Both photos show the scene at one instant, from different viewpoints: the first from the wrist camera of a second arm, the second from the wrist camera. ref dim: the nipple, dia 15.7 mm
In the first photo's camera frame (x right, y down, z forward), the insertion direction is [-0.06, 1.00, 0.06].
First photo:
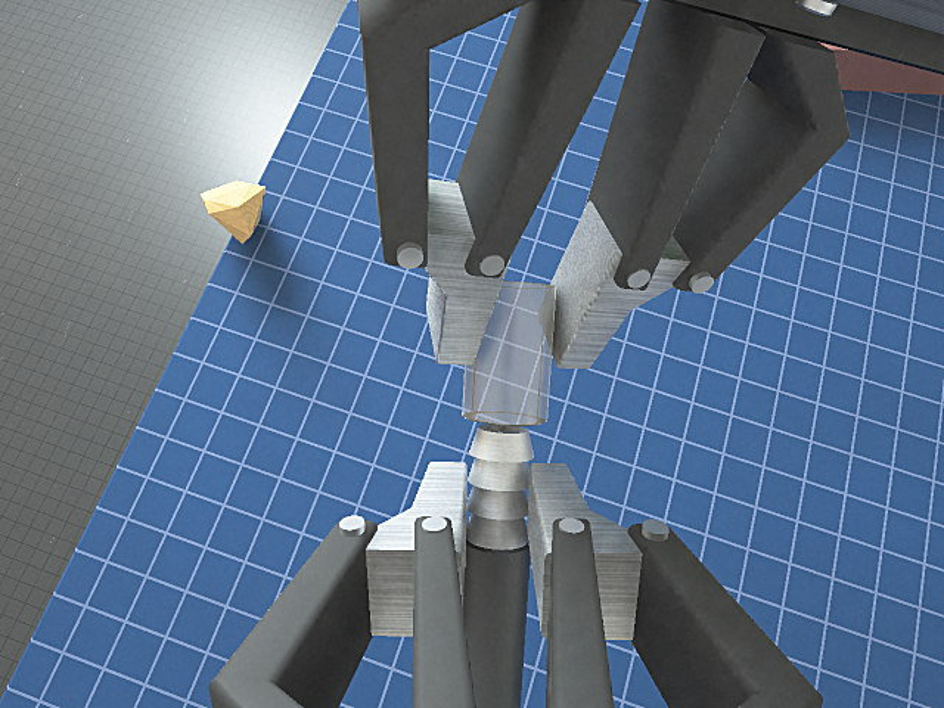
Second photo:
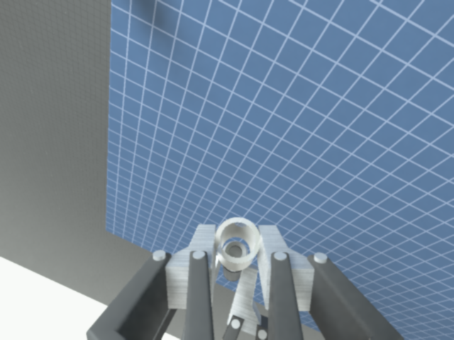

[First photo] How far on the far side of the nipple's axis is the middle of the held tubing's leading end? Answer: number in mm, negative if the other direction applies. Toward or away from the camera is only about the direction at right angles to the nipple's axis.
0.1
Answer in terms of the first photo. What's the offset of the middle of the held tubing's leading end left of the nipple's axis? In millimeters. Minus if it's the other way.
-0.1
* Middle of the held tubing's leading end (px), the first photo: [504, 418]
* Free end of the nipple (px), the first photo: [503, 428]
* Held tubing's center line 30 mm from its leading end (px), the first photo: [512, 293]
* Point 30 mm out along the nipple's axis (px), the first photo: [510, 303]
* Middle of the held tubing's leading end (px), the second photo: [235, 251]
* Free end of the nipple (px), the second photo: [235, 252]
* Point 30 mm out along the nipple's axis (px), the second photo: [237, 241]
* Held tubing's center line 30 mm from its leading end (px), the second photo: [237, 240]
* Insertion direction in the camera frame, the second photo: [0.01, 0.44, 0.90]
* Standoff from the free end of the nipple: 2.5 mm
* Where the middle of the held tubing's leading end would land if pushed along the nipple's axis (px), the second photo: [235, 252]
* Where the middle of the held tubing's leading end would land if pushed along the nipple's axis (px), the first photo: [503, 428]
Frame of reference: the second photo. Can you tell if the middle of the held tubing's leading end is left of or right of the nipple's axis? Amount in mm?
Right, 0.2 mm
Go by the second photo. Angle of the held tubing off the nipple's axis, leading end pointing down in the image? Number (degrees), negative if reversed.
0
